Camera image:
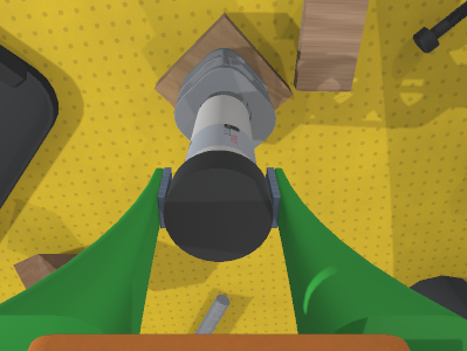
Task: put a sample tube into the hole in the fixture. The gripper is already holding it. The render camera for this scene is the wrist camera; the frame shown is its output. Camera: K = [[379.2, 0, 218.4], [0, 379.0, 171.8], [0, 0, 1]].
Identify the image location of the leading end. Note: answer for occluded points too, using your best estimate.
(223, 120)

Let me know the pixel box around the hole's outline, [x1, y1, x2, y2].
[198, 91, 251, 140]

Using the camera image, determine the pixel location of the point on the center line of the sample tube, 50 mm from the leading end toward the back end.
(221, 159)

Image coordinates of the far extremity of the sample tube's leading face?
(223, 142)

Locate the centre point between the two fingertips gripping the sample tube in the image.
(218, 181)

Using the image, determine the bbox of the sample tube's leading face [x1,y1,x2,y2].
[199, 97, 246, 142]

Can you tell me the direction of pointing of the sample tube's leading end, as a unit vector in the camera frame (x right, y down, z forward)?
[0.03, -0.44, 0.90]

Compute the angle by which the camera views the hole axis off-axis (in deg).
21°

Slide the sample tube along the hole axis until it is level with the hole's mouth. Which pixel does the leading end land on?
(223, 115)

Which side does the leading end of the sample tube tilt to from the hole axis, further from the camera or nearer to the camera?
Further

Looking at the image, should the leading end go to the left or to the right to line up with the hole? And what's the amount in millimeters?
Right, 0.9 mm
